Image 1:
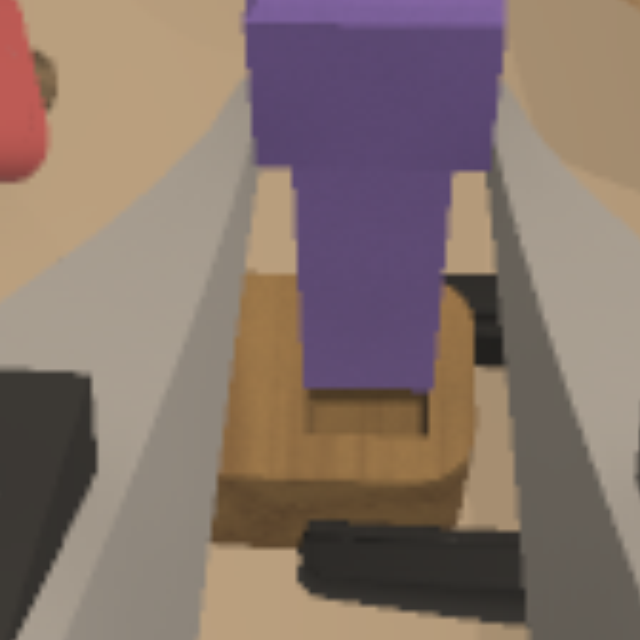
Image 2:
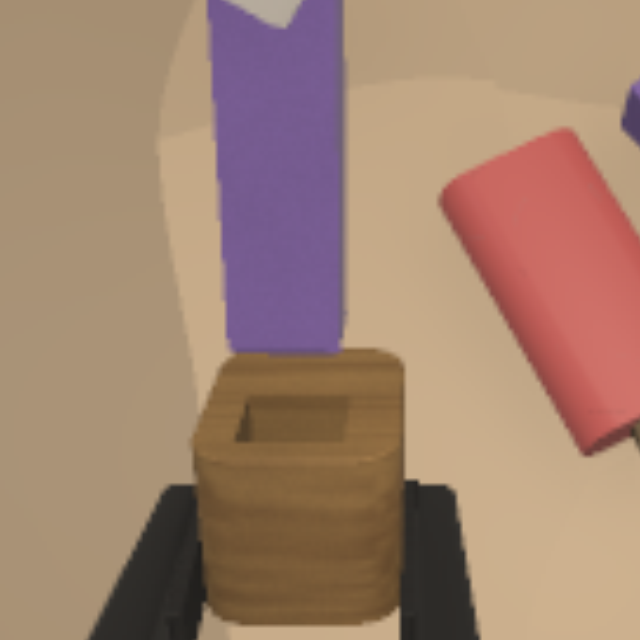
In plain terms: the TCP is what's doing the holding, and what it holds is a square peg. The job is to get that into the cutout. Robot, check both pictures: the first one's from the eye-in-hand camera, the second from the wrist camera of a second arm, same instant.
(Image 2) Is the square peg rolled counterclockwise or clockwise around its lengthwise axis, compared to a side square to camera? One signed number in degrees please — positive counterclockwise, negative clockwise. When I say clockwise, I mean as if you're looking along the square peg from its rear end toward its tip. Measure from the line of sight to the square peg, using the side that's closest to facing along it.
-7
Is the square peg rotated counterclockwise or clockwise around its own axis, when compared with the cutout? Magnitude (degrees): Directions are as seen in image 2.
0 deg
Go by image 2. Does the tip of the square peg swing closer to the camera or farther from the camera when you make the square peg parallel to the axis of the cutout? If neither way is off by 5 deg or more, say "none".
none
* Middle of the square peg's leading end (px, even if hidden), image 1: x=369, y=336
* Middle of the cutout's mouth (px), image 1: x=368, y=380
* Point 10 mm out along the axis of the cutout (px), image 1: x=369, y=340
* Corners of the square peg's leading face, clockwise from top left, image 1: x=316, y=288, x=424, y=290, x=424, y=386, x=312, y=384
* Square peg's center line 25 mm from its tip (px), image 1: x=371, y=210
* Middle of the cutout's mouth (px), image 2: x=294, y=417
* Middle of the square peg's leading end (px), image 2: x=290, y=336
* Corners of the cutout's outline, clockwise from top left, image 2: x=248, y=394, x=351, y=394, x=344, y=441, x=233, y=441
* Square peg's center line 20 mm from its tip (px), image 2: x=284, y=172
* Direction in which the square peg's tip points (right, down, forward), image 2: [-0.02, 0.89, 0.45]
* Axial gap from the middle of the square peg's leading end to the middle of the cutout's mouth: 10.9 mm
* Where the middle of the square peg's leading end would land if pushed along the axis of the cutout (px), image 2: x=294, y=416
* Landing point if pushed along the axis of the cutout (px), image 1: x=367, y=380
